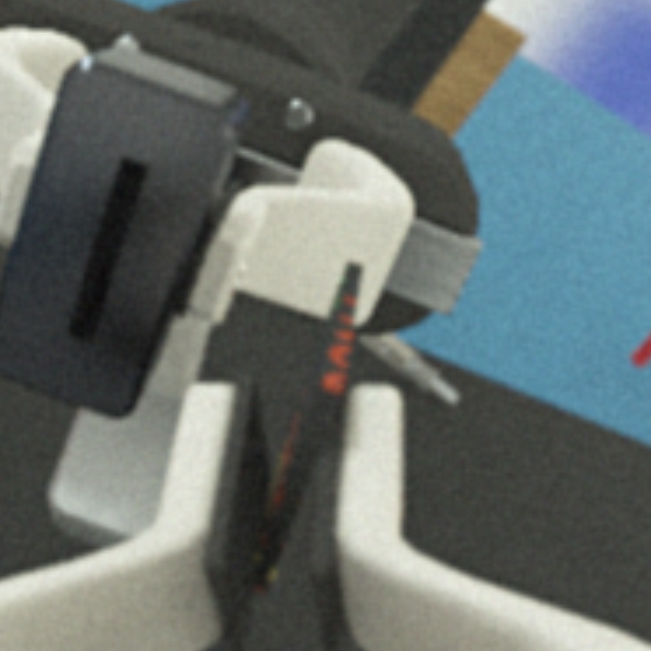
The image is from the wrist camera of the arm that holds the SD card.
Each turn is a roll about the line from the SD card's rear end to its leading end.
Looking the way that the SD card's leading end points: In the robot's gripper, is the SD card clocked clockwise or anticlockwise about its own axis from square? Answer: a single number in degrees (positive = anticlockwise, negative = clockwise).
-20
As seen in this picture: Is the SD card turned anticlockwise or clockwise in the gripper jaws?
Clockwise
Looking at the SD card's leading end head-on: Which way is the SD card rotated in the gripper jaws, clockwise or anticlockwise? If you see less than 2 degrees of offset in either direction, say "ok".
Anticlockwise
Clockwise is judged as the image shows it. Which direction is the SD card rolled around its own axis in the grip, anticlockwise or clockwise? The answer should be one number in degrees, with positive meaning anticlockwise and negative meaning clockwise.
-20
